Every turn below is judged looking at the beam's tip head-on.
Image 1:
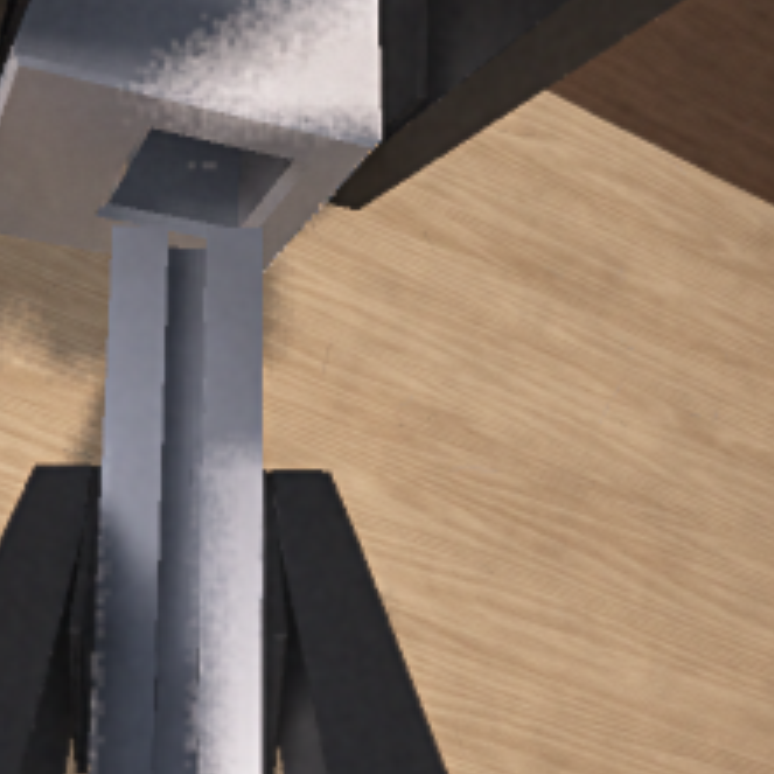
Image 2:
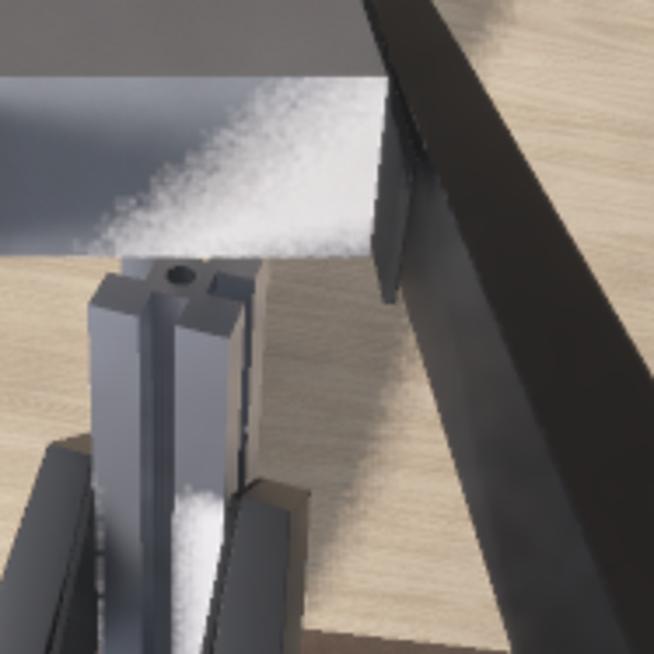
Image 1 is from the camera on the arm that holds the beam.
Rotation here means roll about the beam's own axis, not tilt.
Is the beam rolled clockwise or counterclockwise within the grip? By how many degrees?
0°
